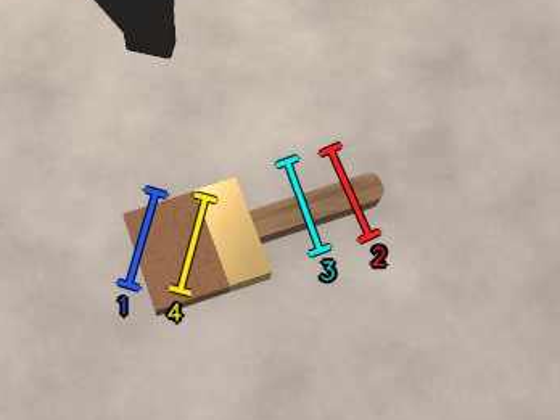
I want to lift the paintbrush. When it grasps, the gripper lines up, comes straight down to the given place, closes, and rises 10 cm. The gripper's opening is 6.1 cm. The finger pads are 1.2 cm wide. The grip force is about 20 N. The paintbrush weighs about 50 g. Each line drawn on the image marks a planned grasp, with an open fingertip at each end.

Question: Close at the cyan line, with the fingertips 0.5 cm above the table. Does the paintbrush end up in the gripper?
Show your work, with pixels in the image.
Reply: Open fingertips: (287, 161) and (319, 250)
Way in: clear.
The fingers overlap it by 0.7 cm from their tips.
Width at the pads: 1.8 cm
Once gripped, the pads press on it head-on.
Weight: about 50 g
Center of mass: (234, 234), 4.6 cm horizontally from the middle of where it's gripped
The pads can hold that.
Answer: Yes
